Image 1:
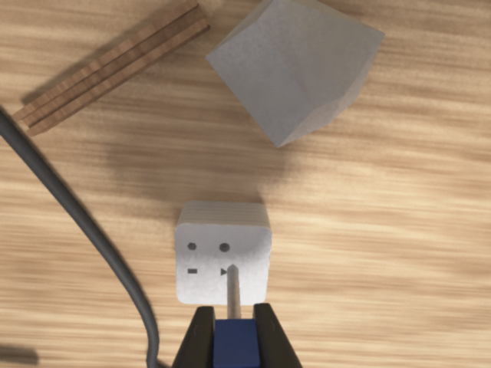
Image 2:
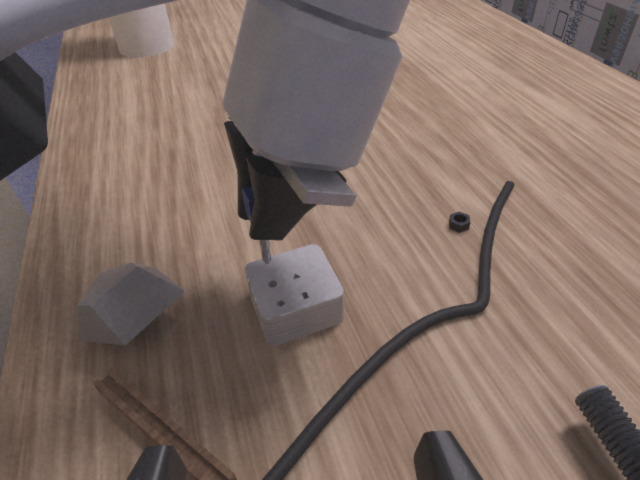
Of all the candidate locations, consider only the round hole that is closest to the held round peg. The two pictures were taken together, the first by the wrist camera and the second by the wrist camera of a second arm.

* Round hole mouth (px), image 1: [224, 247]
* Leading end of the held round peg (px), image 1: [232, 265]
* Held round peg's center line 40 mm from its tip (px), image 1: [235, 357]
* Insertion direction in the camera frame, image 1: [-0.03, -0.38, 0.93]
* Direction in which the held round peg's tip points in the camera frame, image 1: [-0.06, -0.41, 0.91]
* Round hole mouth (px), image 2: [272, 283]
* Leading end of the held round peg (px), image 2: [267, 263]
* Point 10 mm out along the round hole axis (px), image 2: [270, 271]
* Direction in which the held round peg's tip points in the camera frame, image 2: [0.03, 0.76, 0.66]
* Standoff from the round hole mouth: 0.013 m
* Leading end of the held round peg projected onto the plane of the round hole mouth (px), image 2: [270, 279]
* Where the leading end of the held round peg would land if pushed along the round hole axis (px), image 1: [232, 247]
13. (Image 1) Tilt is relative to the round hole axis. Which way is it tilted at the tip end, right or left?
left
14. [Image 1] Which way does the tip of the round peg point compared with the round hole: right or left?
Left
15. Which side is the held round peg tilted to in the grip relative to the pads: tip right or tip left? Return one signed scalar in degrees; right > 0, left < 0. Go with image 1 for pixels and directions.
0
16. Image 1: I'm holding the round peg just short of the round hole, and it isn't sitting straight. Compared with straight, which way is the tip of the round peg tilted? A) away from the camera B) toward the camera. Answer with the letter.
B
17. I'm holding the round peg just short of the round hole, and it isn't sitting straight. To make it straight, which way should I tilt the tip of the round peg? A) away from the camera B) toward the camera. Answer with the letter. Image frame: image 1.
A
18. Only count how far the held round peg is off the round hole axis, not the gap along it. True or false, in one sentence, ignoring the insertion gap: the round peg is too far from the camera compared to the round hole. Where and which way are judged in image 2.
True, it is too far from the camera.
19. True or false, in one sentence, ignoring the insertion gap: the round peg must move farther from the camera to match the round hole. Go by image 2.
False, it must not move farther from the camera.
